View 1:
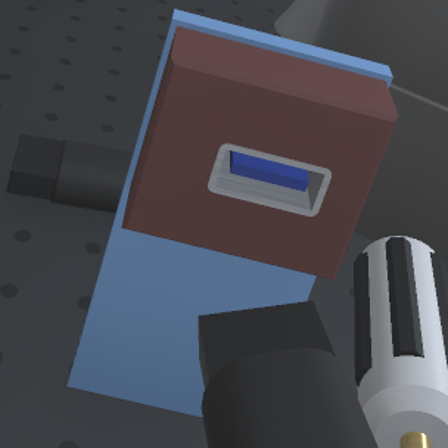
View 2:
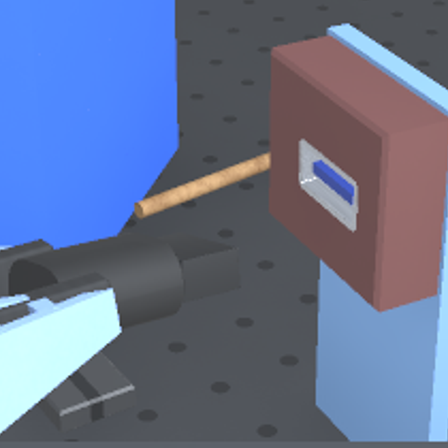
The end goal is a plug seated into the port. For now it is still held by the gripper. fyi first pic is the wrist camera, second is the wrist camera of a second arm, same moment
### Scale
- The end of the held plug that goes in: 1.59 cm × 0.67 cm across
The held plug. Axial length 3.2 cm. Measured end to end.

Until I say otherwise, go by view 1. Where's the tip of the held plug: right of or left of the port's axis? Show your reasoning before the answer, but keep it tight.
Leading end at [256, 328], port at [269, 180]
Gap along the axis ≈ 21.7 mm
Pushed straight in, it lands at [253, 223]
Its miss has a component of 18.5 px left
Scale that way ≈ 6.18 px/mm
Offset = 18.5 / 6.18 = 3.0 mm
Answer: left
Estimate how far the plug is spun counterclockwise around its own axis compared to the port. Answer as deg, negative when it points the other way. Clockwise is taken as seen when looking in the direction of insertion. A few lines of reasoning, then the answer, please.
Across its leading end, its midline runs from [198, 336] to [312, 320]
Matched to the port, that would run from [200, 321] to [310, 334]
So it's rolled about 16° counterclockwise
Answer: 16
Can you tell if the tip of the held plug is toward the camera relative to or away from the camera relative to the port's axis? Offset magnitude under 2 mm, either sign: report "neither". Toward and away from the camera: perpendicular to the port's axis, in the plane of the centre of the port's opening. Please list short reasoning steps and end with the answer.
View 1: leading end at [256, 328], port at [269, 180]
View 2: leading end at [210, 259], port at [327, 184]
Let g be the gap along the axis, d the offset away from view 1's camera, and s the offset to the right in view 1
s ≈ -3.0 mm
In view 1 it looks 19.0 mm out along the axis: 0.58 g + 0.81 d + 0.02 s = 19.0
In view 2 it looks 21.5 mm out along the axis: 0.89 g + 0.11 d - 0.45 s = 21.5
Solving: g = 21.6 mm, d = 8.0 mm
Answer: away
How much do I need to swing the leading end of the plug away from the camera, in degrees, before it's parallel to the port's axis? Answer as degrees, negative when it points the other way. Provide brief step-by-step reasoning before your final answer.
Leading end at [256, 328]
10 mm back along its center line: [272, 384]
If it were straight, that would be at [257, 391]
The difference has a component of 4.9 px toward the camera
At about 6.3 px/mm, that's 4.9 / 6.3 = 0.8 mm
Its rear end leans asin(0.8 / 10) = 5° that way, so its leading end points away from the camera
Answer: -5
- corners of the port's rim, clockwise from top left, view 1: [226, 149], [325, 174], [311, 210], [214, 186]
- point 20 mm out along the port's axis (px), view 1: [275, 270]
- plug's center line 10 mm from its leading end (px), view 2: [159, 271]
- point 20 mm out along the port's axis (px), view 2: [220, 212]
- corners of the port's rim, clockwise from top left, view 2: [303, 145], [354, 186], [352, 225], [302, 182]
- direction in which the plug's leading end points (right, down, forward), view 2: [0.78, -0.20, 0.59]
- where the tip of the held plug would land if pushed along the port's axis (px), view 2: [325, 227]
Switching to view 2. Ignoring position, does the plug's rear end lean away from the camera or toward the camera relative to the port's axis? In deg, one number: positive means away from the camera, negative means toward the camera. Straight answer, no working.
-12
